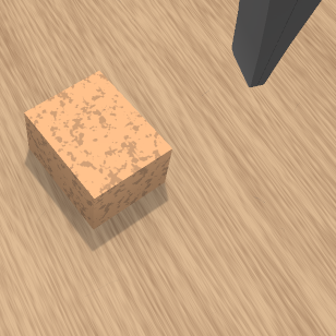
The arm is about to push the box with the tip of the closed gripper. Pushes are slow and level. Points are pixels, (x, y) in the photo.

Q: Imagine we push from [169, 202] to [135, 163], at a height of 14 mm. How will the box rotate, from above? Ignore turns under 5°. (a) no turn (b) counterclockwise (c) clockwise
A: b
